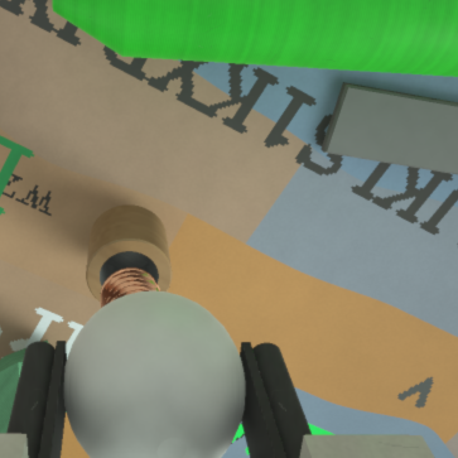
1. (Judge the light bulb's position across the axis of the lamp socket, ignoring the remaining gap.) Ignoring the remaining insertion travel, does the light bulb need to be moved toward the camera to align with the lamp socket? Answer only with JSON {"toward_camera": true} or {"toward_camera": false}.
{"toward_camera": false}

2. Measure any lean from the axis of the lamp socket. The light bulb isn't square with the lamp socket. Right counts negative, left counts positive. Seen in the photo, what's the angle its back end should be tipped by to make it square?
7°

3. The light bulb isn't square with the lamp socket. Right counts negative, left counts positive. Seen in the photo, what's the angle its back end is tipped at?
-7°

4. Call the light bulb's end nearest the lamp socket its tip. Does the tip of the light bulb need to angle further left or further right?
Further right

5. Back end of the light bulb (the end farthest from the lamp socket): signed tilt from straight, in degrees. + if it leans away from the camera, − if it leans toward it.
-7°
